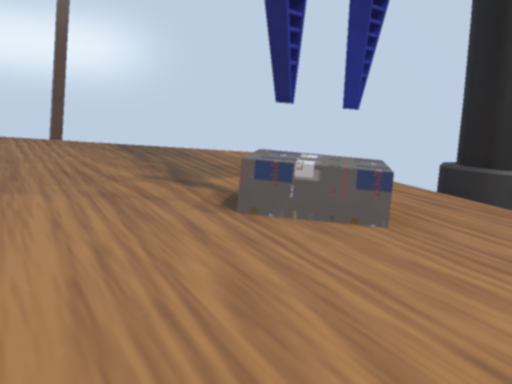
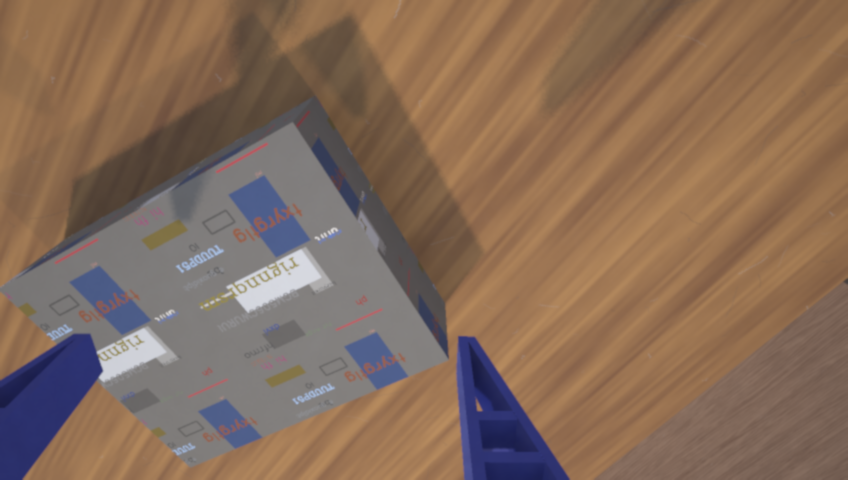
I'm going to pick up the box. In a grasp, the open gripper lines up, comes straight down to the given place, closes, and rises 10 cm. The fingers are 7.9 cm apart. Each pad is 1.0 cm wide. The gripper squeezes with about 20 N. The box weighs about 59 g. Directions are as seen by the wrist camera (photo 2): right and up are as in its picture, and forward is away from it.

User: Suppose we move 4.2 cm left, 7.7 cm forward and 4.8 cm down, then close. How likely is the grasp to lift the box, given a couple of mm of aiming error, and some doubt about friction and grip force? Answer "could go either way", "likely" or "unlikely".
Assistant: unlikely
